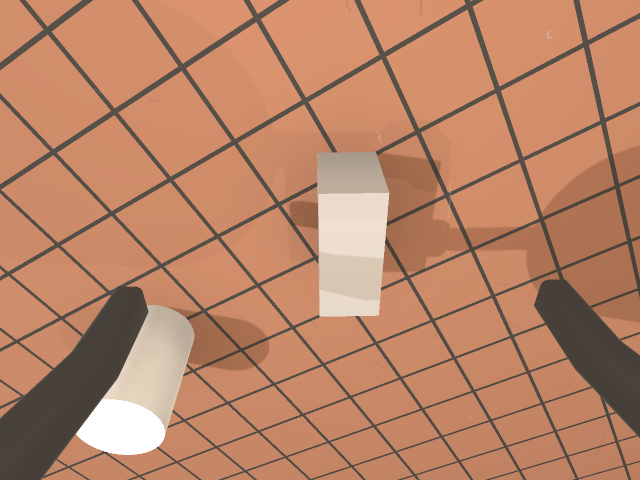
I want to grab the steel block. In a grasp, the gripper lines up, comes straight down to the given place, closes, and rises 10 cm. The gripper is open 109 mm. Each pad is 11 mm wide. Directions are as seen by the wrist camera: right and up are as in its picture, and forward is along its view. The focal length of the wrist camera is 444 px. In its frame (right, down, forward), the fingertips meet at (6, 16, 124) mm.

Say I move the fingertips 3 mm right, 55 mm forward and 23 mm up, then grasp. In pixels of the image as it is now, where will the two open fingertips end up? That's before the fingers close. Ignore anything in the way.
(206, 226) and (477, 221)

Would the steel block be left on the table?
No
